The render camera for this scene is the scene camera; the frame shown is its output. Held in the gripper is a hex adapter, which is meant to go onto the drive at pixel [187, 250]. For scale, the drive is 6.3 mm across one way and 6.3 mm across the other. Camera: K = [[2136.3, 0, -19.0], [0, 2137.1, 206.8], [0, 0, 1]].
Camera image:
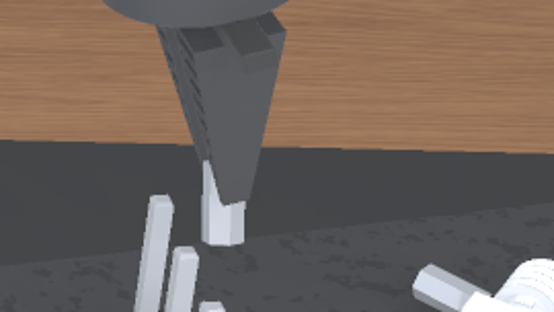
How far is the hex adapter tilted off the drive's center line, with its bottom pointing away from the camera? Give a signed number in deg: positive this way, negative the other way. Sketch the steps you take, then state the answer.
If it were straight, the hex adapter would be seen about 58° from end-on
It's seen about 79° from end-on
Its top leans 79 - 58 = 21° farther from the camera, so its bottom points closer to the camera
Answer: -21

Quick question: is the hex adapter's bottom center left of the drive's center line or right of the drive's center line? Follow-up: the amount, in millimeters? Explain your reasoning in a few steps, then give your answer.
Bottom at [222, 242], drive at [187, 250]
Gap along the axis ≈ 2.4 mm
Pushed straight on, it lands at [221, 248]
Its miss has a component of 33.8 px right
Scale that way ≈ 3.32 px/mm
Offset = 33.8 / 3.32 = 10.2 mm
Answer: right, 10.2 mm
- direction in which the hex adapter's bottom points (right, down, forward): [0.00, 0.98, 0.18]
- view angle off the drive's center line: 58°
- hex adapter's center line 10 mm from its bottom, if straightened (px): [227, 214]
